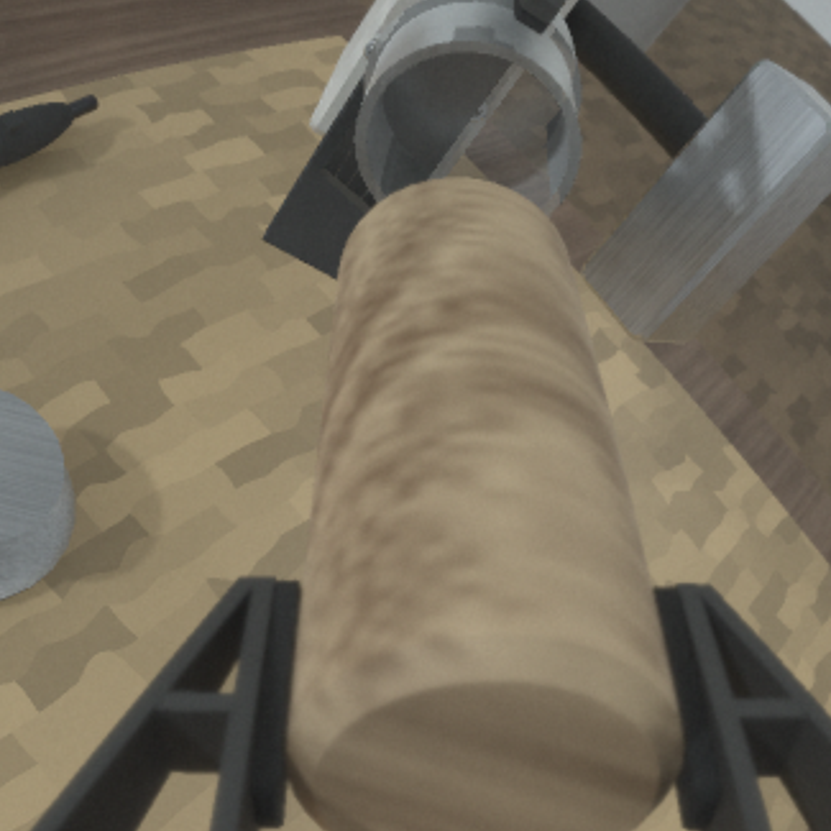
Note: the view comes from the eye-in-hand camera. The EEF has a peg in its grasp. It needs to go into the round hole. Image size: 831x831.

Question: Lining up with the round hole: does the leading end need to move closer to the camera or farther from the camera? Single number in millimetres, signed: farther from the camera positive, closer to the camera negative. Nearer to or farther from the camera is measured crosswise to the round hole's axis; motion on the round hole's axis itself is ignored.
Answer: -6.8
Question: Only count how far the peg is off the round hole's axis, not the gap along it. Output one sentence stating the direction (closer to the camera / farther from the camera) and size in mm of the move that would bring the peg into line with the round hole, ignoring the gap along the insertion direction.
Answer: Move it 6.8 mm closer to the camera.
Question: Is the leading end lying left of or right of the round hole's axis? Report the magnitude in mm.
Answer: left, 0.2 mm
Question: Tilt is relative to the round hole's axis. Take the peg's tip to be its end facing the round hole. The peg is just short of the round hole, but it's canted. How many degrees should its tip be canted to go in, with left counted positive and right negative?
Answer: -4°
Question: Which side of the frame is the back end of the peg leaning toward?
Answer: Right
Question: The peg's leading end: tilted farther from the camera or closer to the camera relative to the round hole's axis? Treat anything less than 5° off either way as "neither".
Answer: neither
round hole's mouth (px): (467, 146)
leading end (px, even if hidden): (454, 276)
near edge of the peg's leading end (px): (462, 187)
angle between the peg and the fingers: 0°
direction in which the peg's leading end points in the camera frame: [0.02, -0.73, 0.68]
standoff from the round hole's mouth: 26.3 mm
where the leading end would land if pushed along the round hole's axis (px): (462, 190)
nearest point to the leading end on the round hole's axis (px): (460, 225)
